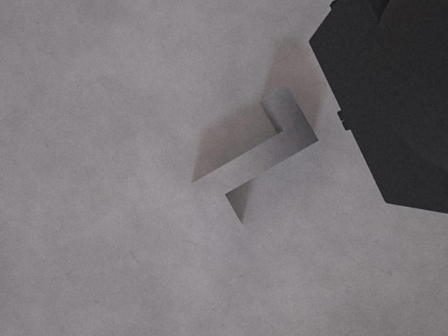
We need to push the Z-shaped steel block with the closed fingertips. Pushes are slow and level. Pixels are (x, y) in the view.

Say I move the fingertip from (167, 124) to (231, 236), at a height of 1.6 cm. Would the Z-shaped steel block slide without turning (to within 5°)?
No.

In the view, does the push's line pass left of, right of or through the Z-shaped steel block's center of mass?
Left of it

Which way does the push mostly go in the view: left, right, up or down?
down
